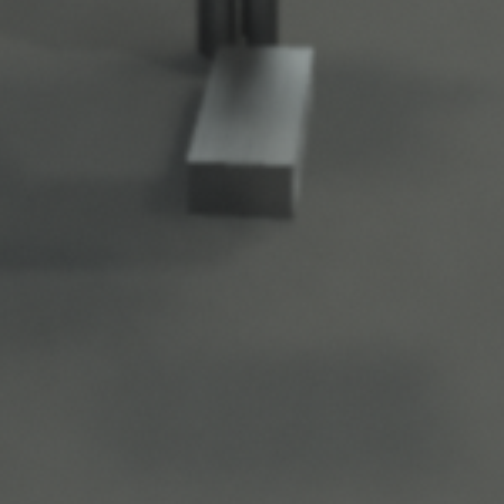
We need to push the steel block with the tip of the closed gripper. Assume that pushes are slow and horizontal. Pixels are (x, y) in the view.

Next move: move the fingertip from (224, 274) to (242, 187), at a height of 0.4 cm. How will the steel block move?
It slides along with almost no turn.
